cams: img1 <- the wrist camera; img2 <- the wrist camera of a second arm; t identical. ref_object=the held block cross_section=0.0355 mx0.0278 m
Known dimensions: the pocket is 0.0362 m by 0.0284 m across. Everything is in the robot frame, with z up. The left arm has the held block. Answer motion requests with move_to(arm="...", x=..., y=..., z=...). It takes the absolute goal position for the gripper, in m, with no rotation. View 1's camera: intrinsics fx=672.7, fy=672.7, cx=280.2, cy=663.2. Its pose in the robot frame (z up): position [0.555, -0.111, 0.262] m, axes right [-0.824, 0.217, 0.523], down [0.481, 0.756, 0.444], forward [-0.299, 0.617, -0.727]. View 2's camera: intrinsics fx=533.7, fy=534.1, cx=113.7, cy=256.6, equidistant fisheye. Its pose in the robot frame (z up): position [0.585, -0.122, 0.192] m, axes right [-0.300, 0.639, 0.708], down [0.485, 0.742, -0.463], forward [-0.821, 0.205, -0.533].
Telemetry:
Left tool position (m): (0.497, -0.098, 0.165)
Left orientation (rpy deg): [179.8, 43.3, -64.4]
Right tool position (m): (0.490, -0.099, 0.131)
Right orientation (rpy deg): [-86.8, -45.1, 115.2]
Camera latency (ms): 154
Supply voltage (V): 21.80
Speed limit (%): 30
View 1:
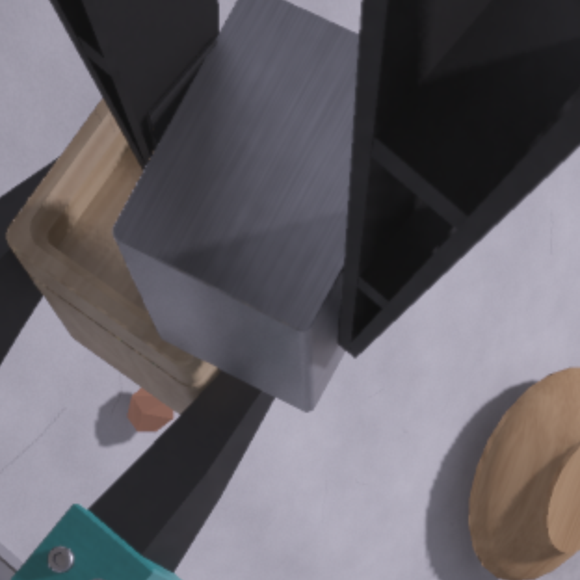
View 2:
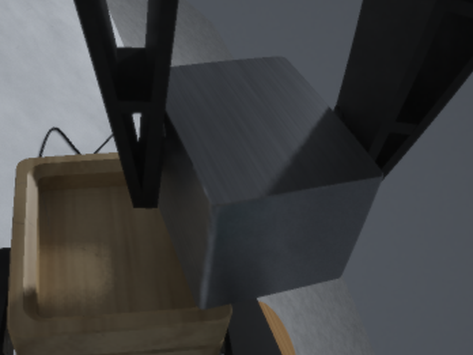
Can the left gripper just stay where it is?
move_to(arm="left", x=0.497, y=-0.098, z=0.165)
